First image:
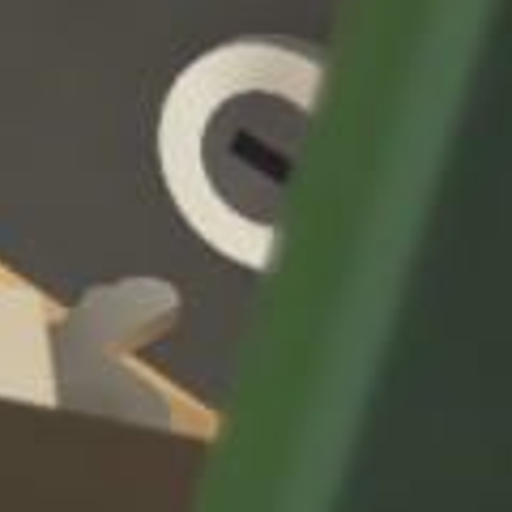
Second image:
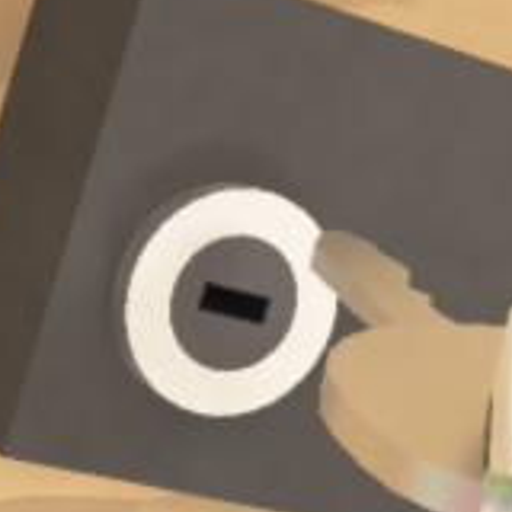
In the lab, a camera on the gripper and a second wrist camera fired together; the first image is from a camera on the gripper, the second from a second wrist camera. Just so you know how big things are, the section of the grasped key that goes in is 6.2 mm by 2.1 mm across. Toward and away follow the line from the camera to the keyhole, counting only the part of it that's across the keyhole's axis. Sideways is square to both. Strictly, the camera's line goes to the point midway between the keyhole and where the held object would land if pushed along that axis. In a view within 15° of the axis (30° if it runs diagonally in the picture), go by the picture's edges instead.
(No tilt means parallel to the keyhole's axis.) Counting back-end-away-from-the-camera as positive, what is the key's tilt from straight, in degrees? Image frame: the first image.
-10.1 degrees
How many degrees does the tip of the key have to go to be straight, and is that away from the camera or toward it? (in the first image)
10.1°, toward the camera
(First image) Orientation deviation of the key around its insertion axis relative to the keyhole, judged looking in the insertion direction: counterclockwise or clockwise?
counterclockwise
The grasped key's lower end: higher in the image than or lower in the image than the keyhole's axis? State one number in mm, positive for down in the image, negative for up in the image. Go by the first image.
3.2
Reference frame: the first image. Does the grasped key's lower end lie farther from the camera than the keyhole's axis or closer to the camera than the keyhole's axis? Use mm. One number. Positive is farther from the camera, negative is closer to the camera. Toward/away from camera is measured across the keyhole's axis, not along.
7.7
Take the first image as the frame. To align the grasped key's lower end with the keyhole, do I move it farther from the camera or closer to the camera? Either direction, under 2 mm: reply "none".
Closer
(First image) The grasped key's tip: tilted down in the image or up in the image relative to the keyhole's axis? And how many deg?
4.8° down
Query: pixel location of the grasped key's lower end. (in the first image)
[158, 292]
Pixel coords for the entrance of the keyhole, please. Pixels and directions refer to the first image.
[265, 159]
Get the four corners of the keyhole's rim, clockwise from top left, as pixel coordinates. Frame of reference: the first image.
[239, 126], [304, 169], [292, 192], [227, 150]
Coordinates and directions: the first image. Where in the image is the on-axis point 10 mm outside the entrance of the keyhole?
[210, 201]
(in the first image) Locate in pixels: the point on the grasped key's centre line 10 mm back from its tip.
[106, 321]
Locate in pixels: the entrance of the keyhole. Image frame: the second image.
[234, 303]
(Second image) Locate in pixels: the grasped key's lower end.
[330, 241]
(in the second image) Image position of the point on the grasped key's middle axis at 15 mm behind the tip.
[411, 318]
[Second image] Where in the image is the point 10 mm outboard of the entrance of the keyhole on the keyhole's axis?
[287, 331]
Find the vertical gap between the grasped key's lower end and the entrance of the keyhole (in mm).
12.7
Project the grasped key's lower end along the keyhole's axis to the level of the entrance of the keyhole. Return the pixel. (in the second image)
[261, 211]
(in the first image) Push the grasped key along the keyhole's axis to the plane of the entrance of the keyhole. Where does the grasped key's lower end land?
[229, 236]
